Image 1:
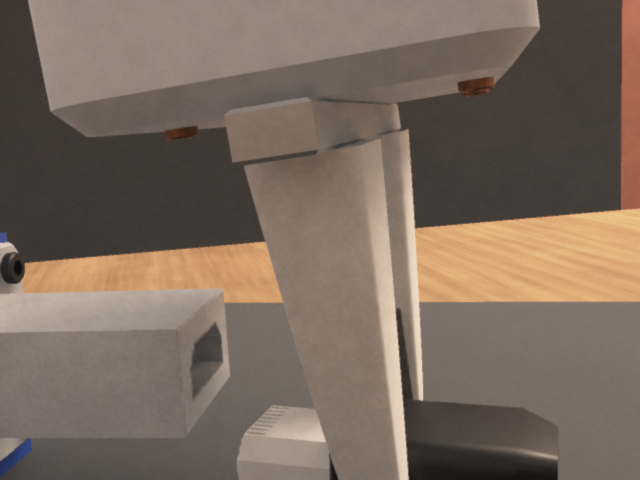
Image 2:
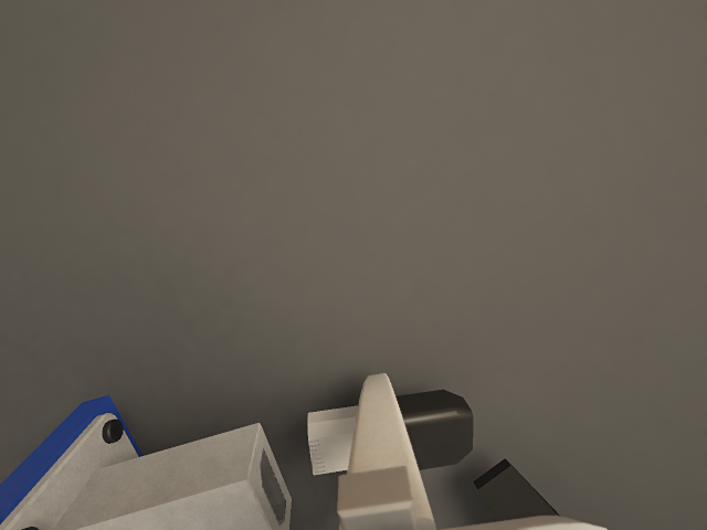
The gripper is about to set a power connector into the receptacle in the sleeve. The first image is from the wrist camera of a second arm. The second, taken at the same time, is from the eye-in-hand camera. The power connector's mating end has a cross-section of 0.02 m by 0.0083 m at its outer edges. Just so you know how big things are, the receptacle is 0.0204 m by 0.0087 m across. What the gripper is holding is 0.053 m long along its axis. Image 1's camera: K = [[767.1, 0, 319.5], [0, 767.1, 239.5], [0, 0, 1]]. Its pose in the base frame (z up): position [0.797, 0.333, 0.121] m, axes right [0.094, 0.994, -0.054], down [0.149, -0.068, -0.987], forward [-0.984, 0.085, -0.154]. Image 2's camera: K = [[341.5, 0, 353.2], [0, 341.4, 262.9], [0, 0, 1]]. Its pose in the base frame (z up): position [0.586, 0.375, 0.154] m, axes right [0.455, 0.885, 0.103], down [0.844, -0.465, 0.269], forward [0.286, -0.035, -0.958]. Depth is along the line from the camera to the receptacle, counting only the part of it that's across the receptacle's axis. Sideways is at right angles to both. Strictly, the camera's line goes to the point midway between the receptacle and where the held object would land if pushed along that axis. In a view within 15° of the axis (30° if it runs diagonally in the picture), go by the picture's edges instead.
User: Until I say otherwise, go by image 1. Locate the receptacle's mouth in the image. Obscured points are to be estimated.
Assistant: [207, 356]
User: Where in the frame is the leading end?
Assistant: [258, 440]
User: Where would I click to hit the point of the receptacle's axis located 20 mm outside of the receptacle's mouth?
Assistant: [312, 354]
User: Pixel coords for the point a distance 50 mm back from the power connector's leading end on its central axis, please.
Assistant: [539, 467]
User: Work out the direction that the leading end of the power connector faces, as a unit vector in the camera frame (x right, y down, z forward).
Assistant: [-0.95, -0.01, 0.30]
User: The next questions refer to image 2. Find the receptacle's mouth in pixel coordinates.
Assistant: [273, 490]
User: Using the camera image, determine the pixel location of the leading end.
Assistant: [310, 447]
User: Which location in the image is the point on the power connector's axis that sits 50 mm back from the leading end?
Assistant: [458, 424]
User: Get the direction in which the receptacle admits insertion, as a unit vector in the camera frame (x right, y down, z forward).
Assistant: [-0.96, 0.27, -0.03]
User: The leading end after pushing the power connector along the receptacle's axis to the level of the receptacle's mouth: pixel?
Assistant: [282, 455]
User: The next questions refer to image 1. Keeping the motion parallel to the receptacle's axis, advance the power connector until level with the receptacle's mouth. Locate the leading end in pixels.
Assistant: [208, 440]
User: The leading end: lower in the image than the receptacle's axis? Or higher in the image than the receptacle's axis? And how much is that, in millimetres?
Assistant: Lower, 15 mm
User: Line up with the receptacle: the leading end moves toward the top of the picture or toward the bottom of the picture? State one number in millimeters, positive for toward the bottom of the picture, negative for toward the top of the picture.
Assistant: -15
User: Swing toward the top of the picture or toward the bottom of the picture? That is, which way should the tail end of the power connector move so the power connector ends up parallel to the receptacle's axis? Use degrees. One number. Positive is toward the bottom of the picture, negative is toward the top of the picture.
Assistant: -4.3
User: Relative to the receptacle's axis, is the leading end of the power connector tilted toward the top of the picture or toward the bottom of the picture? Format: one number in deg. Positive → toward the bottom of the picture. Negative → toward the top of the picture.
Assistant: -4.3
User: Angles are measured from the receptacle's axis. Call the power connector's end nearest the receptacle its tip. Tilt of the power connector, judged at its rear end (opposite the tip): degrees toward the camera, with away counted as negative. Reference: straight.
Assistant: 9.1°
